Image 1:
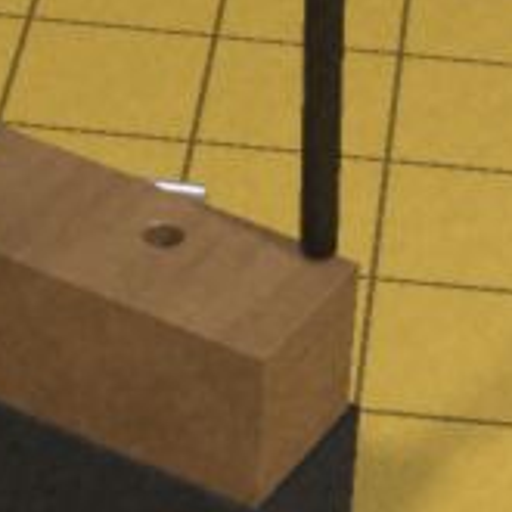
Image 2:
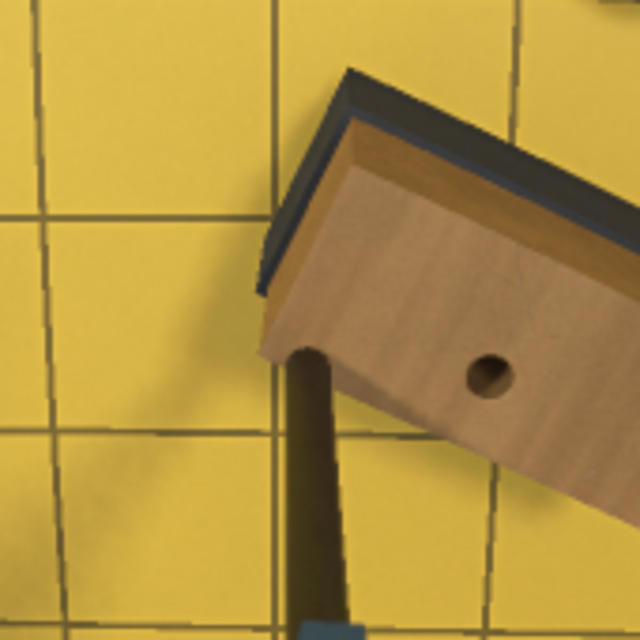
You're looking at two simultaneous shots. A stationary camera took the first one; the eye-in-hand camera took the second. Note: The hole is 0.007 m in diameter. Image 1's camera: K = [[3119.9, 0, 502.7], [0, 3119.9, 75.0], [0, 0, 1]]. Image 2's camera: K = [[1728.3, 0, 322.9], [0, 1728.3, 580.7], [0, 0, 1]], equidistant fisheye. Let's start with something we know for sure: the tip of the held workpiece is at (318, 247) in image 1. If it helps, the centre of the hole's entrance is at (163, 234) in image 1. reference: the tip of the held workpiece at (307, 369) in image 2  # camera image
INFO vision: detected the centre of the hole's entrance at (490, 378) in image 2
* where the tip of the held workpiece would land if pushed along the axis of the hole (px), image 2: (307, 365)
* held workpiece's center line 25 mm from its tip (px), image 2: (309, 430)
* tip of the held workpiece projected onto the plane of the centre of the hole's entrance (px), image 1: (318, 254)
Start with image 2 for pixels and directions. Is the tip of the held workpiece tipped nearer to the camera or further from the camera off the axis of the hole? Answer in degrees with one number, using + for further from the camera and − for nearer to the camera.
+1
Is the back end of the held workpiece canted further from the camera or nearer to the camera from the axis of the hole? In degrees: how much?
1° nearer
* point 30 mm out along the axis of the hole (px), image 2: (506, 459)
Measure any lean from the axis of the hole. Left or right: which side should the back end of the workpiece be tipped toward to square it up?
Left
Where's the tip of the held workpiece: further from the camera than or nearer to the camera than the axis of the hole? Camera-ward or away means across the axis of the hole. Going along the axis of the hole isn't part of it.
nearer
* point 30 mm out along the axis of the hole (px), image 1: (169, 90)
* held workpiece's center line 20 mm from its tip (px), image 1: (320, 154)
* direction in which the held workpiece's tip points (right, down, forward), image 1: [-0.05, 0.82, 0.57]
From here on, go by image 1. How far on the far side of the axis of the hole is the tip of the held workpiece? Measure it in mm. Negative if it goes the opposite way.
-3.5
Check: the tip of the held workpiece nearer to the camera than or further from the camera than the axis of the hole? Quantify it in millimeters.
3.5 mm nearer
